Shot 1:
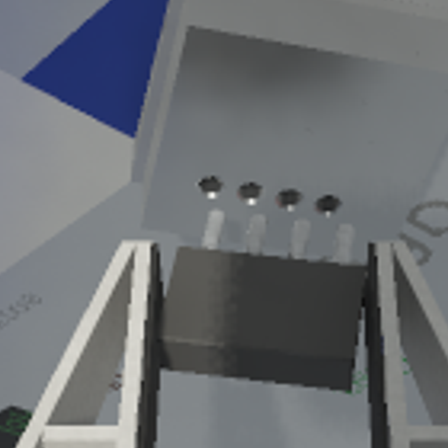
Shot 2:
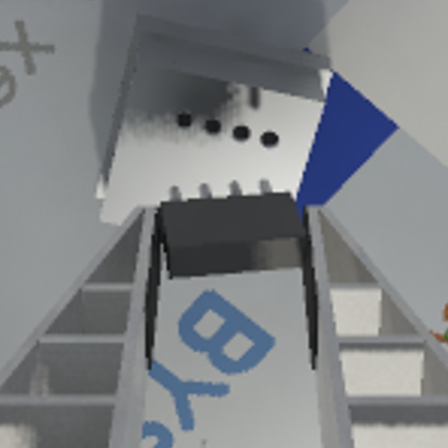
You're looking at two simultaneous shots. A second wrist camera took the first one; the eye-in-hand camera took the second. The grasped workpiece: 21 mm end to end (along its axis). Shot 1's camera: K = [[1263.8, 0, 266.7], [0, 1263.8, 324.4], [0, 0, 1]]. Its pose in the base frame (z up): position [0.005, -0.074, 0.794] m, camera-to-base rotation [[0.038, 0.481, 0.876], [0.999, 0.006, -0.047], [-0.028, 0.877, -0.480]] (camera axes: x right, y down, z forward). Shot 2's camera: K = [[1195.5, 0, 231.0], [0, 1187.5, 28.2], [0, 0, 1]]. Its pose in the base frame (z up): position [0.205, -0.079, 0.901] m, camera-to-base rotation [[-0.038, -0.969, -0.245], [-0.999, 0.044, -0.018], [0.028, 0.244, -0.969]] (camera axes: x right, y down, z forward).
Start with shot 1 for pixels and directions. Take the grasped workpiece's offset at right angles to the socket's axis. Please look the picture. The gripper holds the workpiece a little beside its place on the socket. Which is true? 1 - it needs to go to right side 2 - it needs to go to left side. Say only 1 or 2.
2

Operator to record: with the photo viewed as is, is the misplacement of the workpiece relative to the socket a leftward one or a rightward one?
Rightward

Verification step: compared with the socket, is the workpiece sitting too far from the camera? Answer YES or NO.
NO

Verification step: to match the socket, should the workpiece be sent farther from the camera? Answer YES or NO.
YES

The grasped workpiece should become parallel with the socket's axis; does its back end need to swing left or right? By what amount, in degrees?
9° right

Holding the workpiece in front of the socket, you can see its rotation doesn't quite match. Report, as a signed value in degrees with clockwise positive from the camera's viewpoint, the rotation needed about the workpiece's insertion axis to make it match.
+14 degrees

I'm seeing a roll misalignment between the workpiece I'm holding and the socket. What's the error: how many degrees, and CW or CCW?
14° CCW

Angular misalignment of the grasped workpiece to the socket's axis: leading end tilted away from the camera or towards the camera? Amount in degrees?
1° towards
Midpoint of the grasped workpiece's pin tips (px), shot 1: (281, 222)
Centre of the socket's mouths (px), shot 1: (270, 196)
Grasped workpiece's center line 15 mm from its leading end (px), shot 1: (262, 321)
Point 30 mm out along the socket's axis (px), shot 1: (274, 389)
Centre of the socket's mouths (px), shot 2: (227, 130)
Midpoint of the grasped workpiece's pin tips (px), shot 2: (219, 187)
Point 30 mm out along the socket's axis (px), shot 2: (223, 227)
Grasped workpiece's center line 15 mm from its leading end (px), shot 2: (232, 235)
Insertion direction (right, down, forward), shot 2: [0.01, -0.41, 0.91]
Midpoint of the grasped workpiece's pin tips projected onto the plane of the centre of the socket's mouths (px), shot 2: (220, 157)
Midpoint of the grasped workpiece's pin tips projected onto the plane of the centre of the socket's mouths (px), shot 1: (279, 164)
